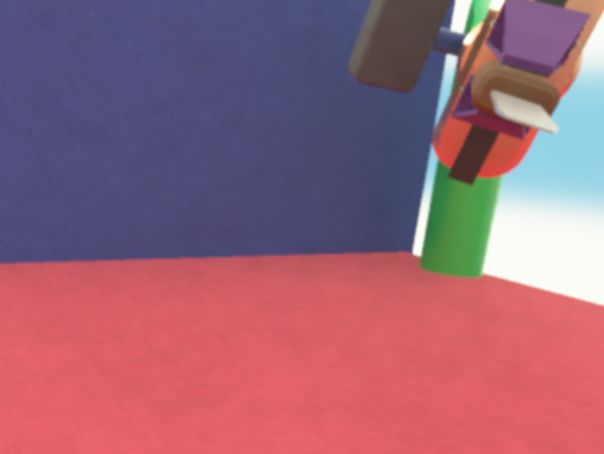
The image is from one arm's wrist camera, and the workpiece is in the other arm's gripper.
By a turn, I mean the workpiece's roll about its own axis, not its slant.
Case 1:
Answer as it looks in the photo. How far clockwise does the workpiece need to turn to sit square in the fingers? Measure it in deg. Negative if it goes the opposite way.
-2.4
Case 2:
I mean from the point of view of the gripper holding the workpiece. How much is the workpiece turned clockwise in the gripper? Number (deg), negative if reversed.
-2.4
